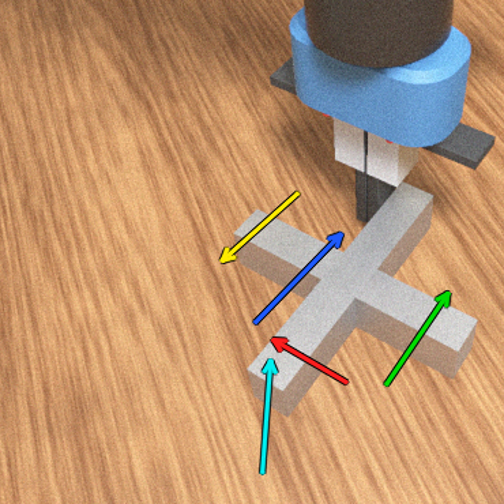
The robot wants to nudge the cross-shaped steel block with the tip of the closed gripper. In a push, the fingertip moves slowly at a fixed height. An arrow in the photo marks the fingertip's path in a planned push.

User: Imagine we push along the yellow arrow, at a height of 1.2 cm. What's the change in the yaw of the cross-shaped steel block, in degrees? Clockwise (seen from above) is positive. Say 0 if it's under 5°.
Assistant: -26
